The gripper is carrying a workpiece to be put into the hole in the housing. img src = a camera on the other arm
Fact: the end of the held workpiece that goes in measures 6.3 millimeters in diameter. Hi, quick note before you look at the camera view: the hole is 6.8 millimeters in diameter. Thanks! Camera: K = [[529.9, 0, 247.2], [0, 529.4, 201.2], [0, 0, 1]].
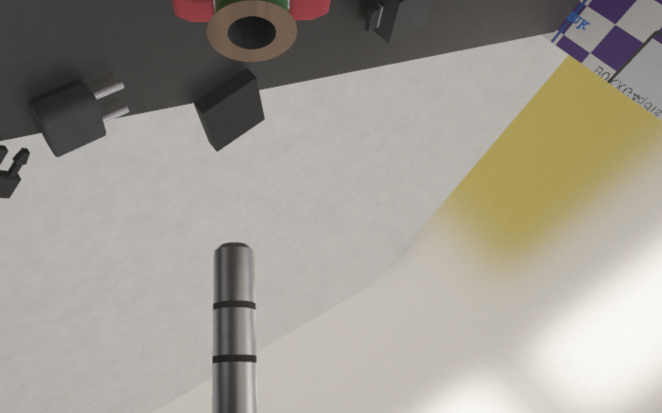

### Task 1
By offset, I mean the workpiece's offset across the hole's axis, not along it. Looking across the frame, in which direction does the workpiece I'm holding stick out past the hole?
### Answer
To the left.

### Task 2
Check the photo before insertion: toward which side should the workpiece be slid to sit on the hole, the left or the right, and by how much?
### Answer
The right, 2.7 mm

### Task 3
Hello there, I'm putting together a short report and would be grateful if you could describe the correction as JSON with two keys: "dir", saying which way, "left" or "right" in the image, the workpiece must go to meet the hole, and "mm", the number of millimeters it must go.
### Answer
{"dir": "right", "mm": 2.7}

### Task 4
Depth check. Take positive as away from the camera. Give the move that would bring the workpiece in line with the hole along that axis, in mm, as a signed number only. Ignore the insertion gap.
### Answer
-20.0

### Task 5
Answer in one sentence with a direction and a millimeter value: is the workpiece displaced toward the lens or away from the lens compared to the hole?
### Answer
It is displaced 20.0 mm away from the lens.

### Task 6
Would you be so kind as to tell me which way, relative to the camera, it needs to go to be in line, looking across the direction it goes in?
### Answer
Toward the camera
